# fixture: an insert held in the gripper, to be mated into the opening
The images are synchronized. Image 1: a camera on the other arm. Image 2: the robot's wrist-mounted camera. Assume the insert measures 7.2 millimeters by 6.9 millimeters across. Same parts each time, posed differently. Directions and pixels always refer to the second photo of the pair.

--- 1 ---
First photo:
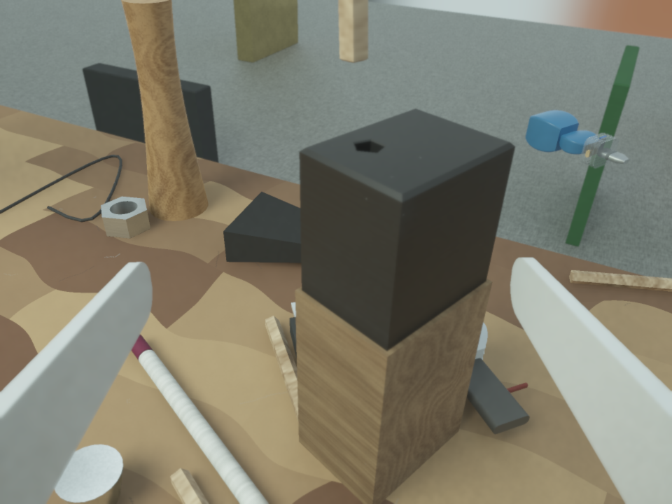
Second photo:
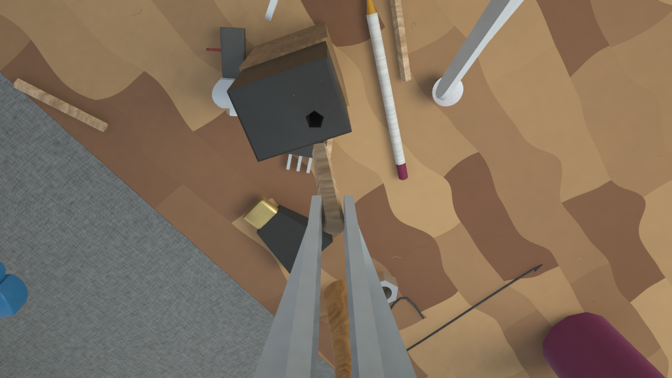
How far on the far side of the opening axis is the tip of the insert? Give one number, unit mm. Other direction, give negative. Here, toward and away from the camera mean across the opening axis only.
6.1
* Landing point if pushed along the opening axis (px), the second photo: [319, 132]

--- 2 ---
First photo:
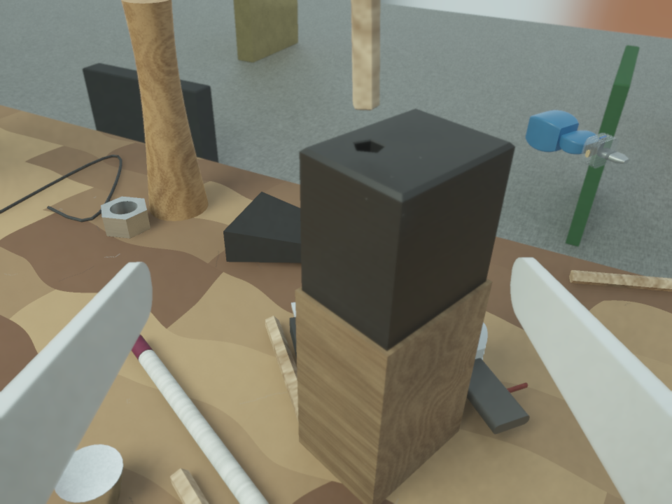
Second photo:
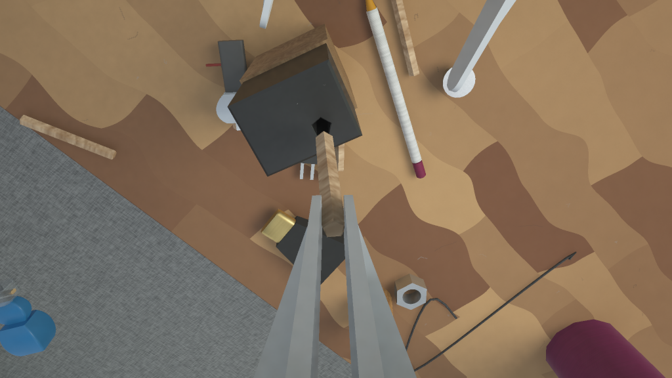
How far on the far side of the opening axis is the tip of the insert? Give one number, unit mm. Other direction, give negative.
1.7
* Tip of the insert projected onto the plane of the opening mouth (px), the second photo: [323, 131]

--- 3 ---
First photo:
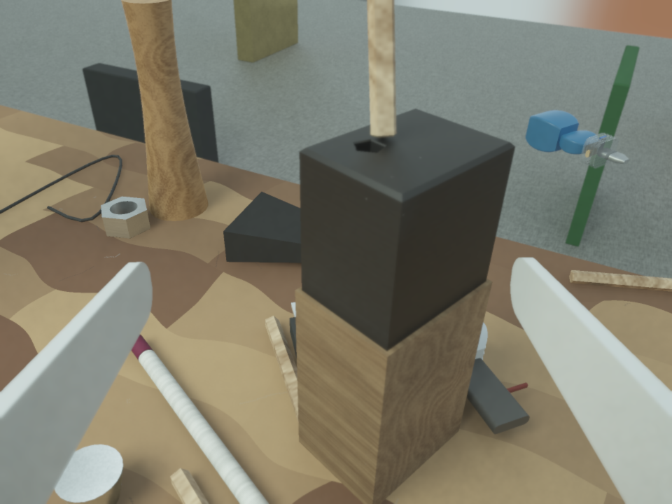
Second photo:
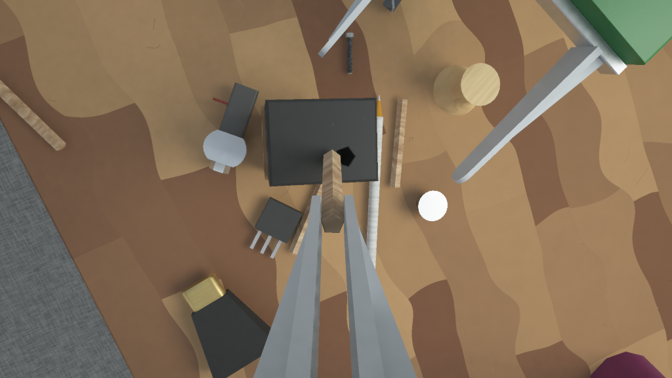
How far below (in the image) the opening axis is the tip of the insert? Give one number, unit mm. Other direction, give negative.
0.3
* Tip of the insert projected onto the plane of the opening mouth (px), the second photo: [331, 157]

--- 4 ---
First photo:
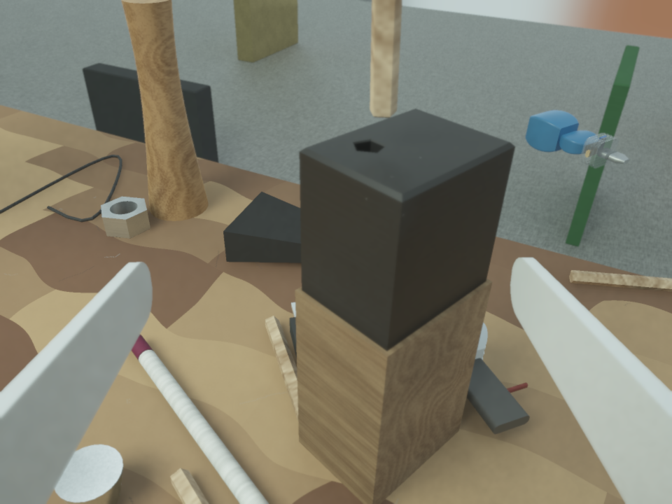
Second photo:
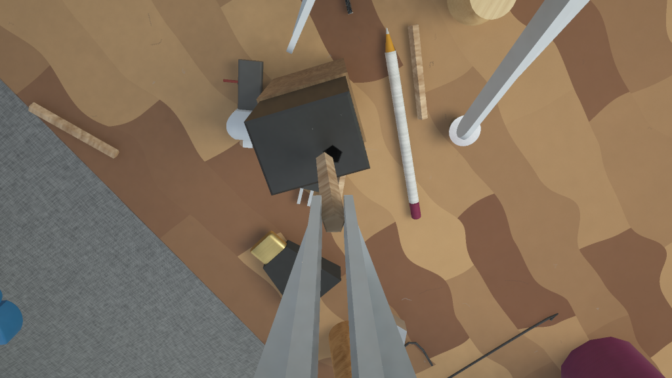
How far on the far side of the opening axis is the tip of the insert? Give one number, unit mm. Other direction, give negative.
-0.4
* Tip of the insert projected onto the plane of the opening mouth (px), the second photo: [324, 154]

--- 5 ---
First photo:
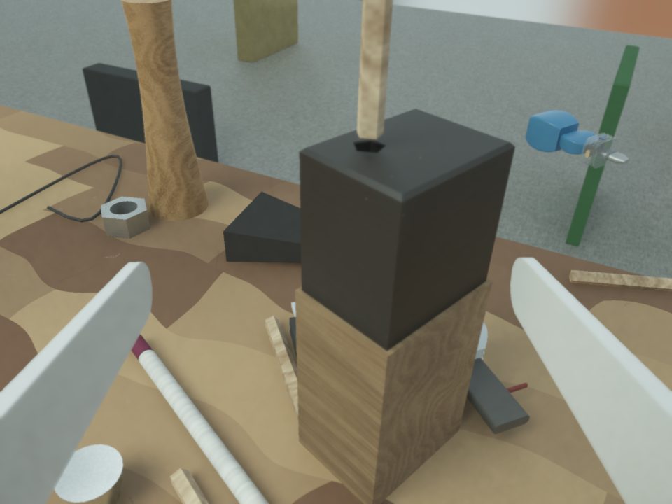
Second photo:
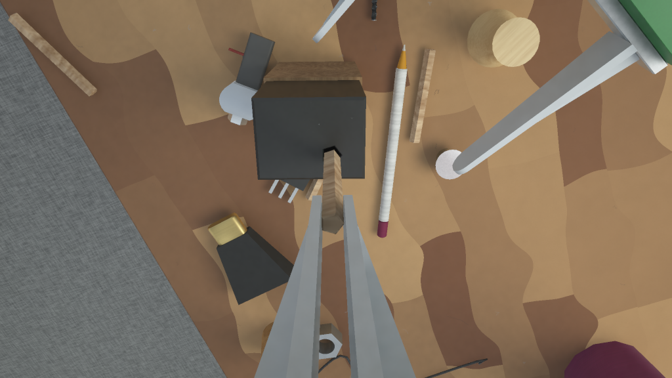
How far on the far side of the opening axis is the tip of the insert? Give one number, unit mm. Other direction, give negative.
0.0
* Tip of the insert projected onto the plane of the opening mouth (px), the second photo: [331, 155]

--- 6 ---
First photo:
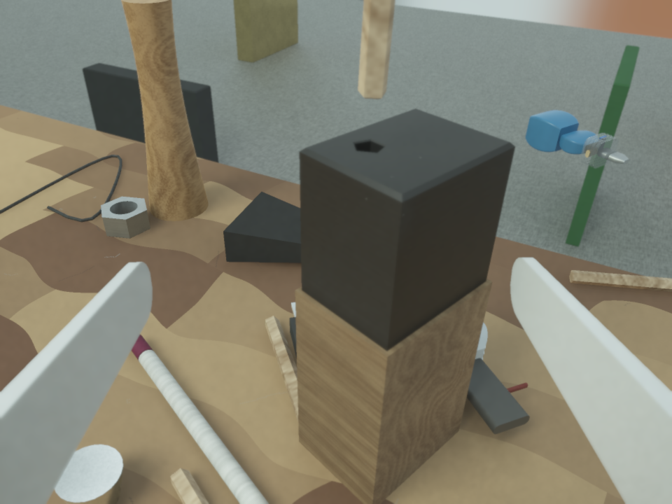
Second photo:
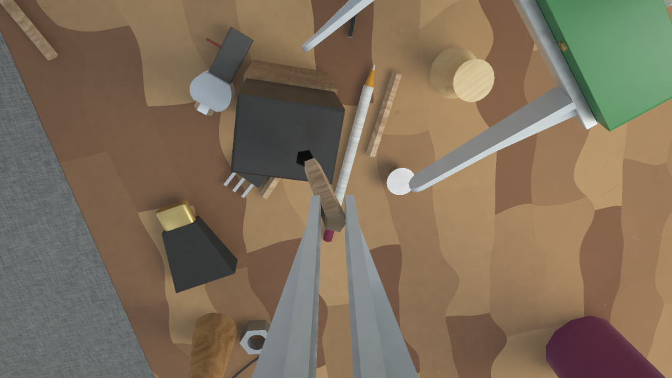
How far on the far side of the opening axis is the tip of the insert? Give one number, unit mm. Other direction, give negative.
-1.4
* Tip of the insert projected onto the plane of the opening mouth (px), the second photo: [309, 155]
